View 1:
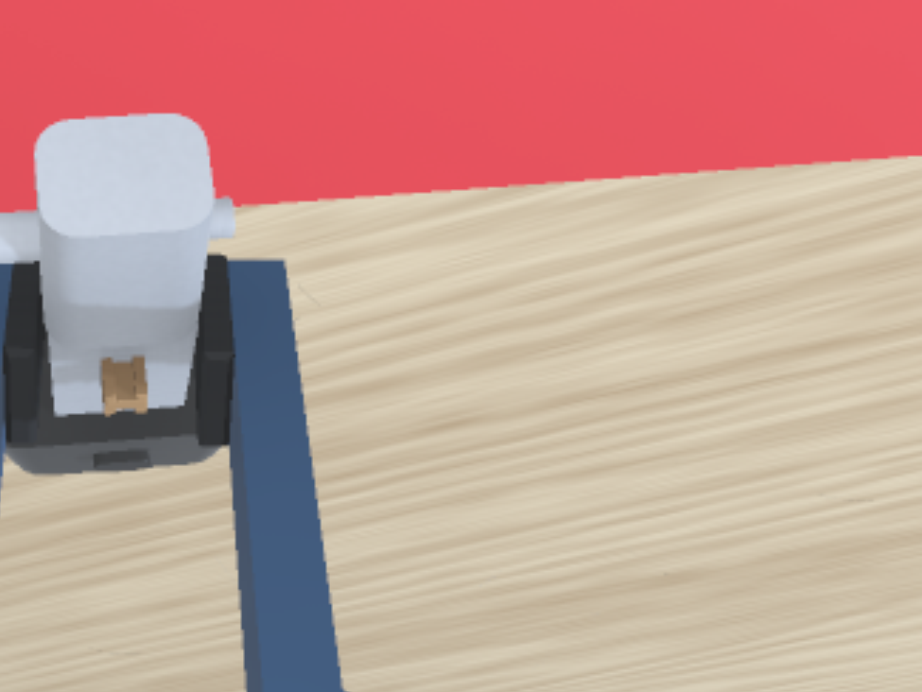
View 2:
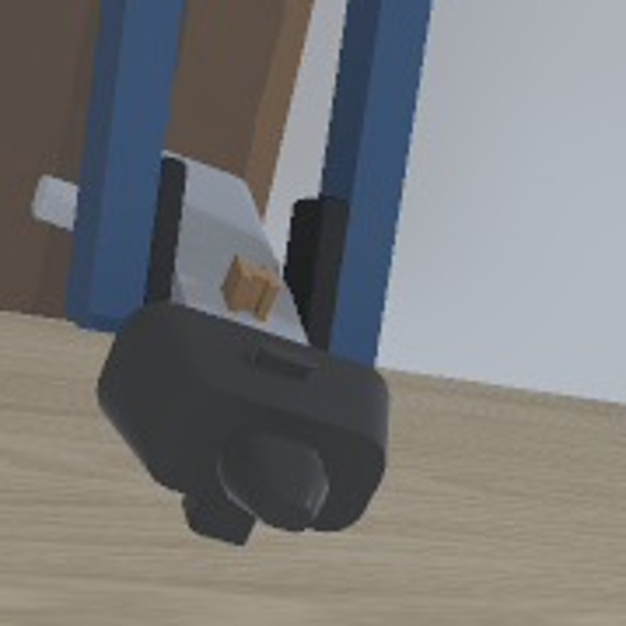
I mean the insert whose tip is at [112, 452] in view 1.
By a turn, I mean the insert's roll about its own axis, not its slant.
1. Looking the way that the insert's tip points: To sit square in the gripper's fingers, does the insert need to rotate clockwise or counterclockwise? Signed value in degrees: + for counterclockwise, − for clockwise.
-6
